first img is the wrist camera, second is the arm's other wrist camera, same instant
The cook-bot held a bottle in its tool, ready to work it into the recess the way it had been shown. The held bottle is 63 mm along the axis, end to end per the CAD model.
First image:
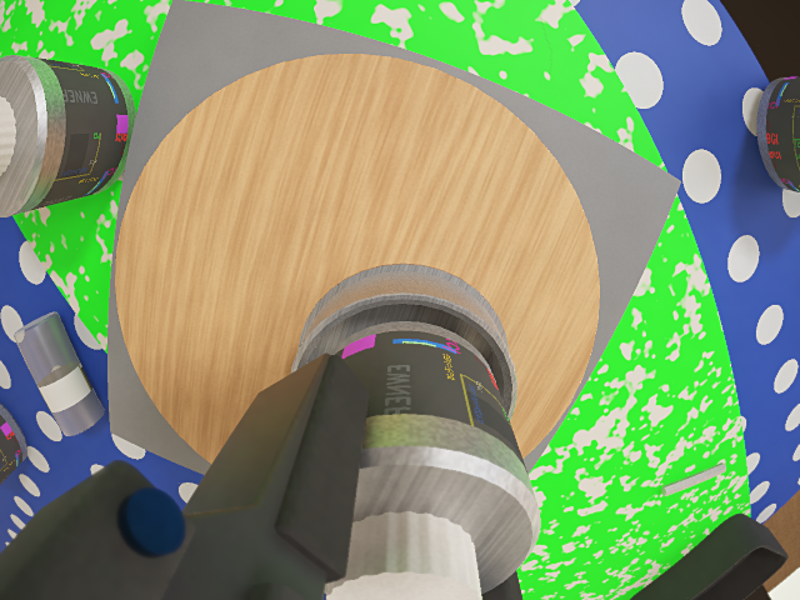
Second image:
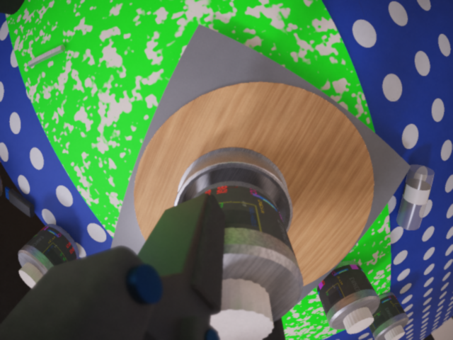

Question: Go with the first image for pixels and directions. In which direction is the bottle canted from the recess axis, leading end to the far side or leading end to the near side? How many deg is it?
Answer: 0.4° to the near side
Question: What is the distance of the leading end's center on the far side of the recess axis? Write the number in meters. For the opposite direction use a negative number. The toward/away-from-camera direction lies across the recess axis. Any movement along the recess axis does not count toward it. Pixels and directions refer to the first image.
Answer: -0.0012
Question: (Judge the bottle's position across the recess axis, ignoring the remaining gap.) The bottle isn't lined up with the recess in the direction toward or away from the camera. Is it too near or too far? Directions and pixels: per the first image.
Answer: Too near
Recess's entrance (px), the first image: (403, 403)
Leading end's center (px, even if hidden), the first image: (404, 402)
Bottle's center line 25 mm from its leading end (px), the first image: (404, 463)
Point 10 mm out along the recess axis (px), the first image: (403, 424)
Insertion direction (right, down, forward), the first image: [0.01, -0.34, 0.94]
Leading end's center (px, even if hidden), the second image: (231, 223)
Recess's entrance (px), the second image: (233, 220)
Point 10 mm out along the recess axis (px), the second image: (233, 231)
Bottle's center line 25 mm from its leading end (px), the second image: (232, 254)
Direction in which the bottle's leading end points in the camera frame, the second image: [0.01, -0.34, 0.94]
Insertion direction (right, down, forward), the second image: [0.01, -0.34, 0.94]
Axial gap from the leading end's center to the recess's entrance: 0.0013 m
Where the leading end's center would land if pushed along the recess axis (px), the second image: (231, 221)
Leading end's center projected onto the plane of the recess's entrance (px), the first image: (404, 399)
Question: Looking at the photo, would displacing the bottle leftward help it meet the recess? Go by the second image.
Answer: No
